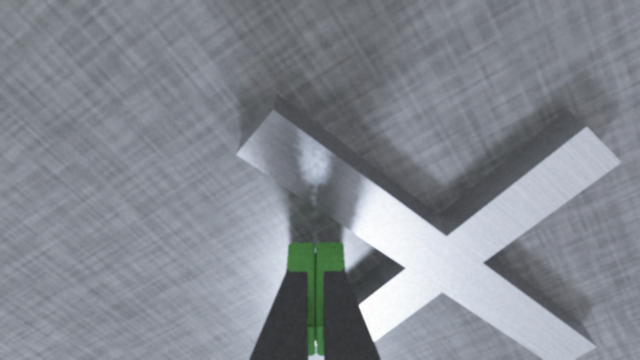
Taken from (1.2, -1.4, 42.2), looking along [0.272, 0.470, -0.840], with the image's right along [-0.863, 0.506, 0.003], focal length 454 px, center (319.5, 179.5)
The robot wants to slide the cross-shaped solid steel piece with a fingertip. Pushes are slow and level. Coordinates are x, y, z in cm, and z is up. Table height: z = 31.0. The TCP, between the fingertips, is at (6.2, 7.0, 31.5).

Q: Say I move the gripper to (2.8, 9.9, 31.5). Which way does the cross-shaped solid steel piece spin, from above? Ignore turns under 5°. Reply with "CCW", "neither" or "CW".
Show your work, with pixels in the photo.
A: The push goes from (316, 257) to (452, 274).
In the photo, it goes mostly right.
The center of mass is at (440, 253).
The push's line passes below the center of mass.
Pushing right, below the center of mass, turns it counterclockwise.
Answer: CCW
